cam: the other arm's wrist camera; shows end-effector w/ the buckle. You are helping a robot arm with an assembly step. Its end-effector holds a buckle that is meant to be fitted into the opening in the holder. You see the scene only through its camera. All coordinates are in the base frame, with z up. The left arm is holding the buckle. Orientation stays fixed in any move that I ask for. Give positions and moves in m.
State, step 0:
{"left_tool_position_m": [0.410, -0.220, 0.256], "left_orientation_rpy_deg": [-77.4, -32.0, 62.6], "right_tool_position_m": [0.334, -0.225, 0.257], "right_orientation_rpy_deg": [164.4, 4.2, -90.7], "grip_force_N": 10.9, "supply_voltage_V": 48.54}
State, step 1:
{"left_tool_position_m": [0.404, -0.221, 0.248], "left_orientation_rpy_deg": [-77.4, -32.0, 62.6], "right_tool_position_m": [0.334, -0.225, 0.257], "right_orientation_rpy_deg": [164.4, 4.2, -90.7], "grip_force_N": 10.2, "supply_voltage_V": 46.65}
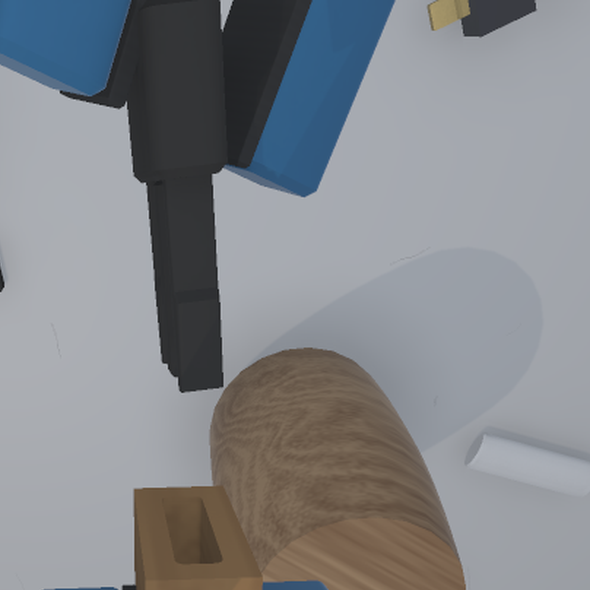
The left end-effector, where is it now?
[0.404, -0.221, 0.248]
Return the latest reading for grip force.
10.2 N
